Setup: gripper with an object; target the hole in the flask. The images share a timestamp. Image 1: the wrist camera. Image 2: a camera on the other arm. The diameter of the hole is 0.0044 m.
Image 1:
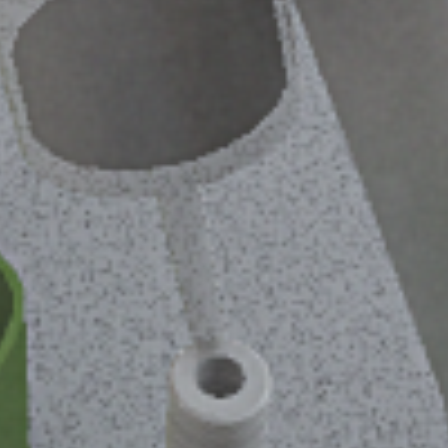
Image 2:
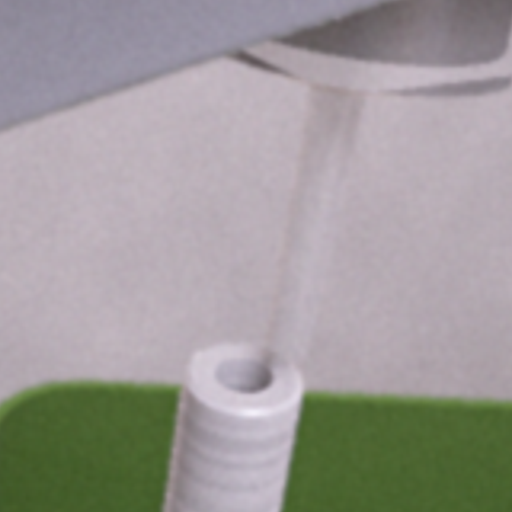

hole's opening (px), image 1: (219, 376)
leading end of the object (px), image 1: (210, 338)
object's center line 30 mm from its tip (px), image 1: (145, 40)
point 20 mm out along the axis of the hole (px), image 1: (228, 203)
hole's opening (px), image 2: (243, 375)
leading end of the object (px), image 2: (284, 356)
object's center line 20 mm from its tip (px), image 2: (336, 96)
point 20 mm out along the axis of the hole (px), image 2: (282, 141)
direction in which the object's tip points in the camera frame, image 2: [-0.11, 0.90, 0.42]
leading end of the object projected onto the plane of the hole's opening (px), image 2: (283, 362)
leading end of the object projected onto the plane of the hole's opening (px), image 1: (210, 342)
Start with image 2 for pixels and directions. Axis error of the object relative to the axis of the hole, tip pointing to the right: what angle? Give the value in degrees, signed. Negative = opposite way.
-1
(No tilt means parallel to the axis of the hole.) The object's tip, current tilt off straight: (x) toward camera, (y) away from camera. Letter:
x
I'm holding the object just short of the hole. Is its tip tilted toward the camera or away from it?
Toward the camera.
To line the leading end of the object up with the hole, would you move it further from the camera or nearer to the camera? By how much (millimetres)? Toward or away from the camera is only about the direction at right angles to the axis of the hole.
nearer, 2 mm
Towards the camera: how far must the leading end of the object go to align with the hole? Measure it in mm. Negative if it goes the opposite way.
2
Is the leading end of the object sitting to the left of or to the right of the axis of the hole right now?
right
